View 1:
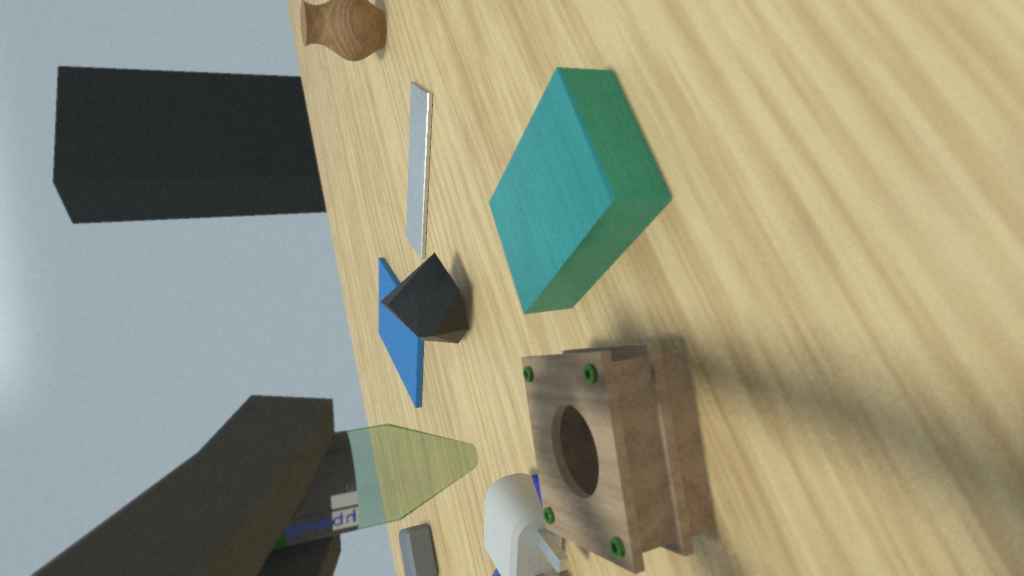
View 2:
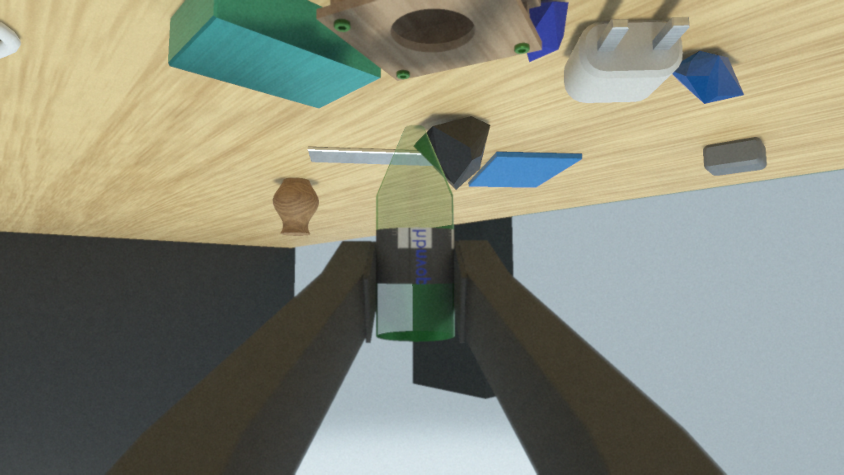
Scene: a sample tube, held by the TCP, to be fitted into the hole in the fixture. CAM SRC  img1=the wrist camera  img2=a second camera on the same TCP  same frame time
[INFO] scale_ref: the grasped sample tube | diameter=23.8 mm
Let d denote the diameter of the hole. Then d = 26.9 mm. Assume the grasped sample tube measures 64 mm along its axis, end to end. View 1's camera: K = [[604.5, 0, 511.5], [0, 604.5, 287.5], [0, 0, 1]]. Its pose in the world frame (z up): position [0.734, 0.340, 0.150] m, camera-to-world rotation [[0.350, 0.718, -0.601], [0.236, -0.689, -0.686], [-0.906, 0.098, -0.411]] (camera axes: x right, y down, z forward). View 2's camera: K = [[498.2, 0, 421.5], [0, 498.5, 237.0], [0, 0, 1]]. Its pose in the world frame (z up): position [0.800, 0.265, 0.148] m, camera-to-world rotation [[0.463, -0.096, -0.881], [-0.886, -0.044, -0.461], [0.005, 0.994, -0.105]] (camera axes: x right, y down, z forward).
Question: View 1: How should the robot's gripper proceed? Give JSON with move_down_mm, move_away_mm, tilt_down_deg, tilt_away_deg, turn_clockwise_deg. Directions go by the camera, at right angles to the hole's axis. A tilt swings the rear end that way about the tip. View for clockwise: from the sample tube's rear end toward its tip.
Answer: {"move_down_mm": 4.9, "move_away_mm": 3.4, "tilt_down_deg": 2, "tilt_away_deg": -2, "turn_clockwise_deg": 0}
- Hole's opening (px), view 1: (573, 450)
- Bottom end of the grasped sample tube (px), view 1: (474, 455)
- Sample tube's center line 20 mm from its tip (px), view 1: (399, 469)
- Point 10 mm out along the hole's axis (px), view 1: (543, 458)
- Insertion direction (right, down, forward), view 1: [0.91, -0.10, 0.41]
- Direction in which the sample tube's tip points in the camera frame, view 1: [0.93, -0.08, 0.37]
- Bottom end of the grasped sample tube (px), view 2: (414, 127)
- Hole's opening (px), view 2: (432, 32)
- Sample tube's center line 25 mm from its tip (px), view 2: (414, 207)
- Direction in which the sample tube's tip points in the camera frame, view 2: [0.00, -1.00, 0.06]
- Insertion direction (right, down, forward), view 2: [0.00, -0.99, 0.11]
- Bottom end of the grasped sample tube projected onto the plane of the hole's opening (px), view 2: (414, 32)
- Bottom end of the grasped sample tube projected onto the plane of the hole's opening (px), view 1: (574, 432)
